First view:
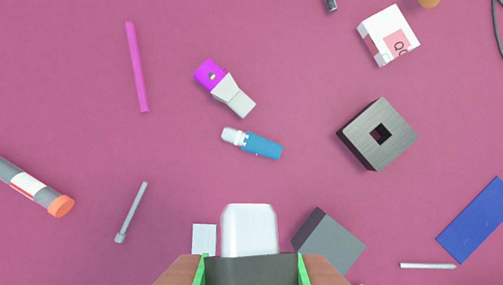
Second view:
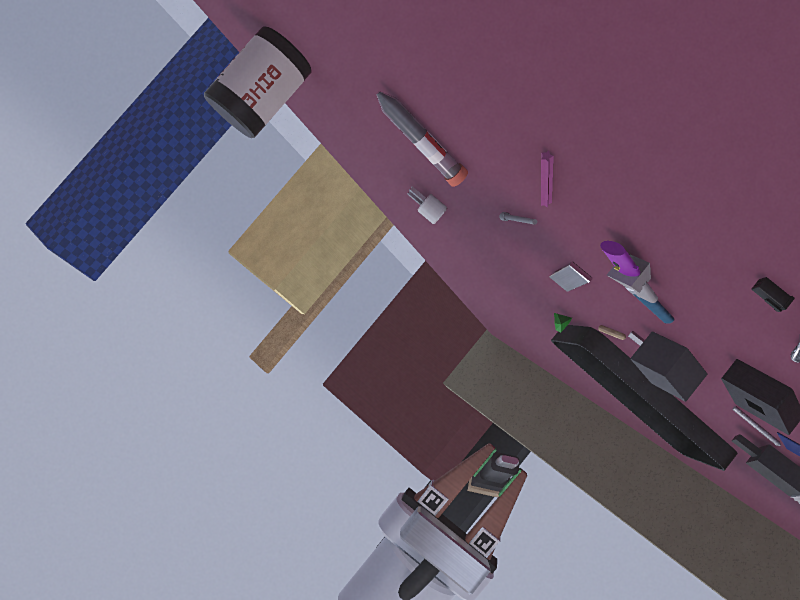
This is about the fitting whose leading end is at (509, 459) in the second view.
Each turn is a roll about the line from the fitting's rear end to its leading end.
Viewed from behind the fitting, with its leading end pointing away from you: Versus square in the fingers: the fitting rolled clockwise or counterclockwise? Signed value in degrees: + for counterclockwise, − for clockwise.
-26
